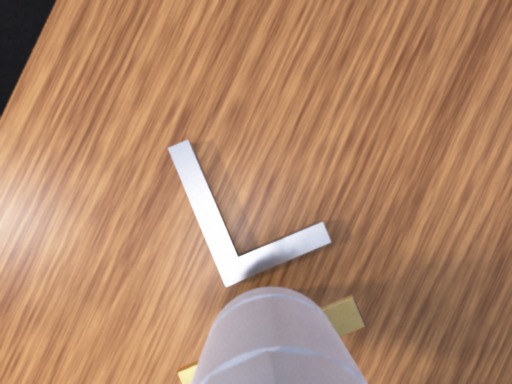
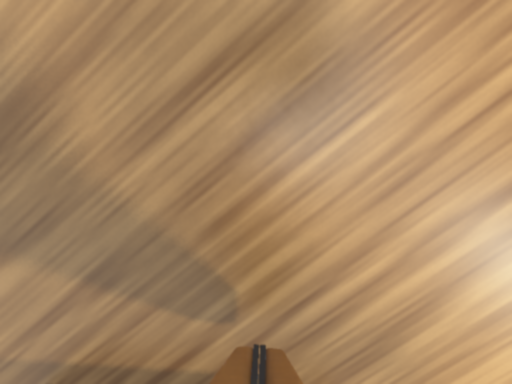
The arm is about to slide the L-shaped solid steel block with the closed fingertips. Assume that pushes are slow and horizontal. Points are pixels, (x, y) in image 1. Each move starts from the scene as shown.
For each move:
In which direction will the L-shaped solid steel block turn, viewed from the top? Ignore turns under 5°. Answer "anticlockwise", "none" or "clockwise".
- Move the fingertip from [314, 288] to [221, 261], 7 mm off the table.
clockwise
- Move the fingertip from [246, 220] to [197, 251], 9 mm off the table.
none
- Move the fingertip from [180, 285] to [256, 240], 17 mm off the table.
anticlockwise
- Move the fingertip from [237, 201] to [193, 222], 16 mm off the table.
anticlockwise
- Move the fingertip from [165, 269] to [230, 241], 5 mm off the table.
anticlockwise
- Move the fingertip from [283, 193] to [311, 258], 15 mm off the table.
clockwise
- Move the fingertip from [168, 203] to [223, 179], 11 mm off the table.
clockwise
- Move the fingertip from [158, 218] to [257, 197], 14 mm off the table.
clockwise
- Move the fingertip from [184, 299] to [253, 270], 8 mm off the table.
anticlockwise
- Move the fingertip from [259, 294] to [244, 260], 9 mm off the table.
none
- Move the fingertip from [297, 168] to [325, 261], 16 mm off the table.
clockwise
